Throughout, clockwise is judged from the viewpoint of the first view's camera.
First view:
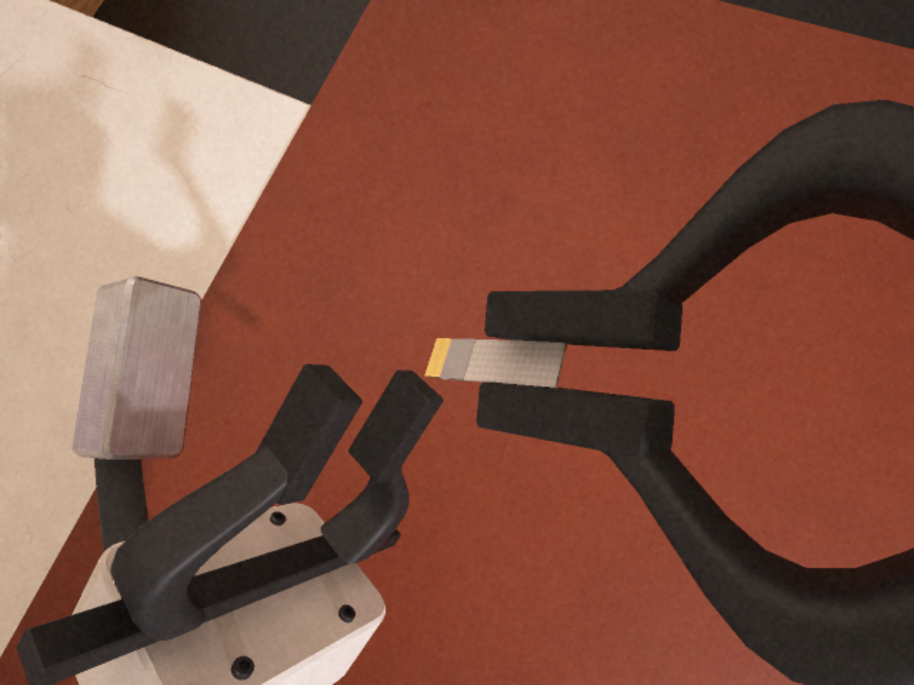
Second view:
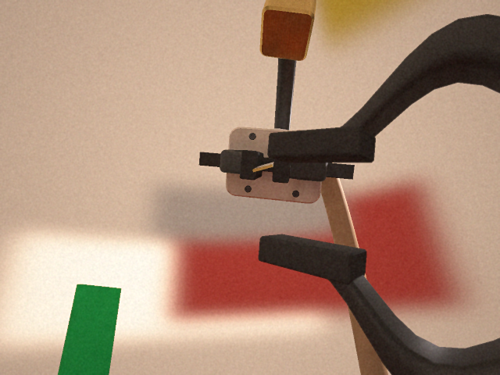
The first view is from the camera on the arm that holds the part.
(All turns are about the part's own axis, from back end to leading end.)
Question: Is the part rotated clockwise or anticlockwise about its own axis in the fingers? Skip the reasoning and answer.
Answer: Clockwise
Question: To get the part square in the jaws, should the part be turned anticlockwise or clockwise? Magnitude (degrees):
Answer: Anticlockwise, 20 deg
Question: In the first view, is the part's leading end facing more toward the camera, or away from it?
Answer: Away
